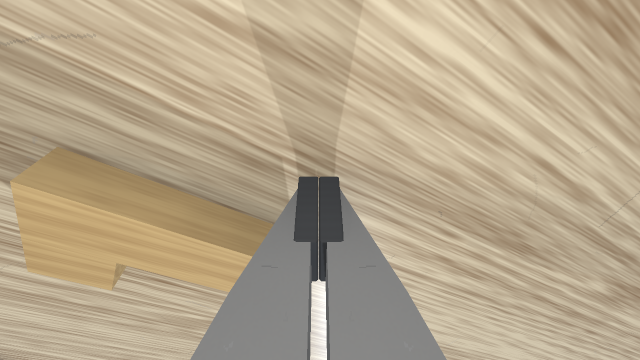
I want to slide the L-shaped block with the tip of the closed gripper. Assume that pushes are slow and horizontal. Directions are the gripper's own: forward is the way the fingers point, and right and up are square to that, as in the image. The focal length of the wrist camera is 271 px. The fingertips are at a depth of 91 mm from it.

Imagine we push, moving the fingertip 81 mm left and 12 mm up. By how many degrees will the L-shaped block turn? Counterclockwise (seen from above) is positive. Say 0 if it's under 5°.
13

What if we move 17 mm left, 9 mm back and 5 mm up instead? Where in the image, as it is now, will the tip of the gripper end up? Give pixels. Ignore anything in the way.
(262, 208)
